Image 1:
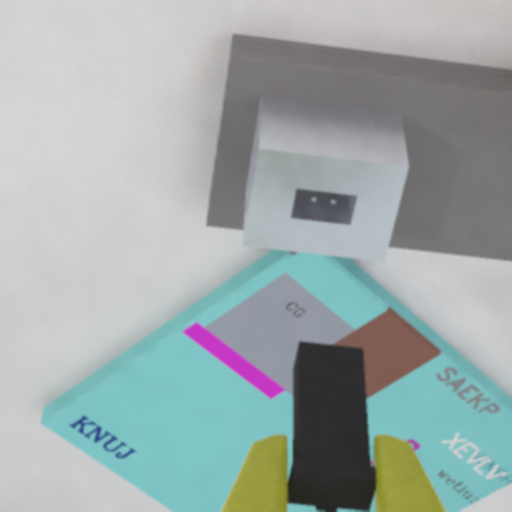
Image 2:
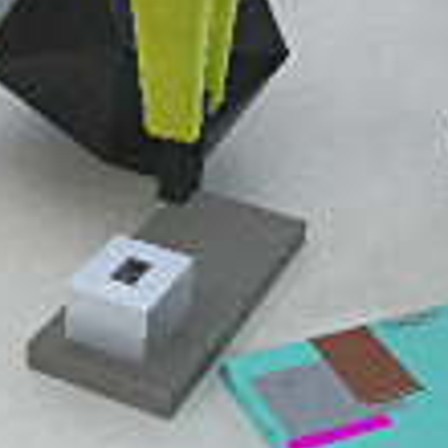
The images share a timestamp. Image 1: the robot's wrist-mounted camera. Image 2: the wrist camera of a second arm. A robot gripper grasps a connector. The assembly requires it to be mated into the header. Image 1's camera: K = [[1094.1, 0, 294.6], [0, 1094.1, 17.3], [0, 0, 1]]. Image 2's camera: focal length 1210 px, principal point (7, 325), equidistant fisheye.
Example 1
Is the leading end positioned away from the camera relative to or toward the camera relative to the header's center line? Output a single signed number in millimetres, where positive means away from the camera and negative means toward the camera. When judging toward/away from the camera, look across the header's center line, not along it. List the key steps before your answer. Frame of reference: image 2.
Image 2: leading end at (179, 193), header at (131, 271)
Image 1: leading end at (327, 357), header at (323, 207)
Let g be the gap along the axis, d the offset away from image 2's camera, and s the offset to the right in image 2
s ≈ 9.0 mm
In image 2 it looks 15.9 mm out along the axis: 0.83 g + 0.56 d - 0.01 s = 15.9
In image 1 it looks -0.2 mm across the axis (right is positive): 0.97 d + 0.24 s = -0.2
Solving: g = 20.9 mm, d = -2.4 mm
=> -2.4
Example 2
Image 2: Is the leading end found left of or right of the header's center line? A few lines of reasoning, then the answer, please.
Leading end at (179, 193), header at (131, 271)
Gap along the axis ≈ 21.1 mm
Pushed straight in, it lands at (173, 280)
Its miss has a component of 42.8 px right
Scale that way ≈ 4.75 px/mm
Offset = 42.8 / 4.75 = 9.0 mm
=> right
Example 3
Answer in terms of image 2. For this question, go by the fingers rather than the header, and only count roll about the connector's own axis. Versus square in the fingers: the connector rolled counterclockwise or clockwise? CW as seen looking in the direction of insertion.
clockwise
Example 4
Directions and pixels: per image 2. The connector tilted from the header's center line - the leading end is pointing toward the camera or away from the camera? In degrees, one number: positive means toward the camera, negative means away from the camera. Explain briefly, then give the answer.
If it were straight, the connector would be seen about 59° from end-on
It's seen about 59° from end-on
Its rear end leans 59 - 59 = 0°
=> 0
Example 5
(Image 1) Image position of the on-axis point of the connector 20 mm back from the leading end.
(331, 481)
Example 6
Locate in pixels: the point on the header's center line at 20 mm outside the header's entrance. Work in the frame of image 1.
(327, 302)
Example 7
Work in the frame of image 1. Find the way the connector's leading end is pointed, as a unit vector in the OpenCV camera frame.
[0.00, -0.50, 0.86]
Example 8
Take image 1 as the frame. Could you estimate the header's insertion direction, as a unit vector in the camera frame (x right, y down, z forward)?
[0.00, -0.50, 0.86]
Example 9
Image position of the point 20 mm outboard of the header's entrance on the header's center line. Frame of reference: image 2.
(134, 189)
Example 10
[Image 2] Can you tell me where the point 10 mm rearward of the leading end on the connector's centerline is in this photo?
(182, 149)
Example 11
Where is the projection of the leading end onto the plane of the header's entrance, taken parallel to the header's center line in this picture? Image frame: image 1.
(324, 253)
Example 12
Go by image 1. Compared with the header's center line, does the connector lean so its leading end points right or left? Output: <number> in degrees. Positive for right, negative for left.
0
